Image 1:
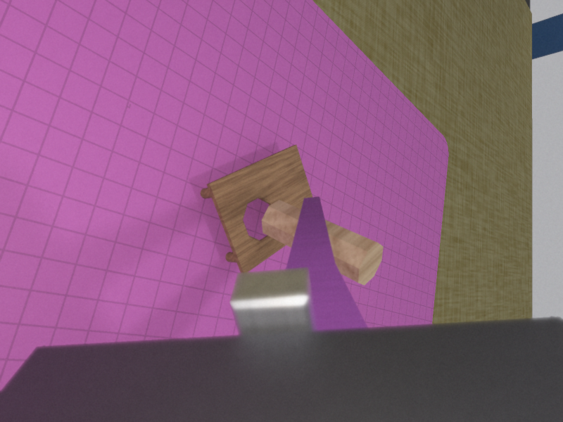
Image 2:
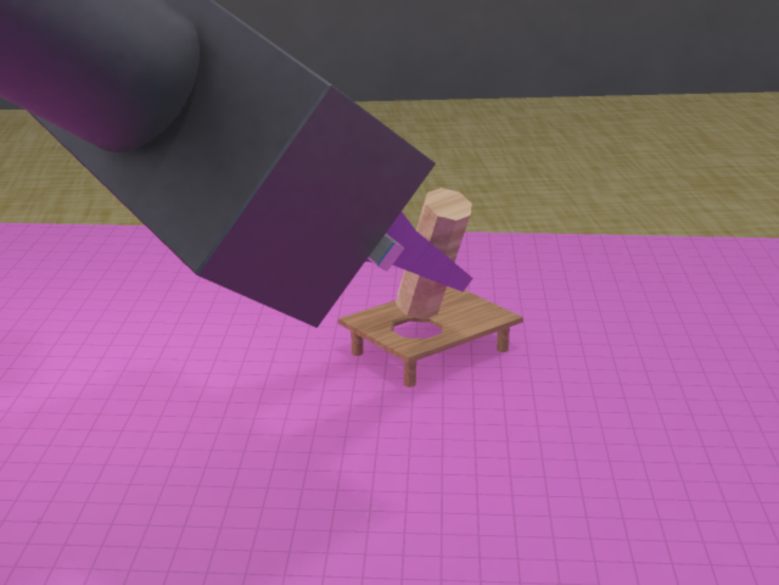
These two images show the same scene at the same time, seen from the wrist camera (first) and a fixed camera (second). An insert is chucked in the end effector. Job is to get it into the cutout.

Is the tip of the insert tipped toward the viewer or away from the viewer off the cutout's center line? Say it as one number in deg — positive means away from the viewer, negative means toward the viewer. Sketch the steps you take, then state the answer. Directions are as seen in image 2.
If it were straight, the insert would be seen about 66° from end-on
It's seen about 48° from end-on
Its back end leans 66 - 48 = 18° toward the viewer, so its tip points away from the viewer
Answer: 18

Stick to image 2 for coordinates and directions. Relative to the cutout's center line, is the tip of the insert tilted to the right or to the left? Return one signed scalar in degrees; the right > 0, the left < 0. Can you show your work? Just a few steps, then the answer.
Tip at (417, 303)
50 mm back along its center line: (447, 206)
If it were straight, that would be at (419, 182)
The difference has a component of 28.5 px to the right
At about 2.68 px/mm, that's 28.5 / 2.68 = 10.6 mm
Its back end leans asin(10.6 / 50) = 12° that way, so its tip points to the left
Answer: -12
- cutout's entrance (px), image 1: (261, 219)
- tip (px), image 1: (275, 218)
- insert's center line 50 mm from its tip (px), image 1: (368, 262)
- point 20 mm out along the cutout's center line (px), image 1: (290, 218)
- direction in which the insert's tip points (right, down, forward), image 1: [-0.73, -0.34, 0.60]
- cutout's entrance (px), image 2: (417, 326)
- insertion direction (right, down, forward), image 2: [0.00, 0.92, 0.39]
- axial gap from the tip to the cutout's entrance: 10.2 mm
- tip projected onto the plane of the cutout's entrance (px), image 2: (417, 326)
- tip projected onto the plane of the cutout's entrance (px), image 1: (260, 218)
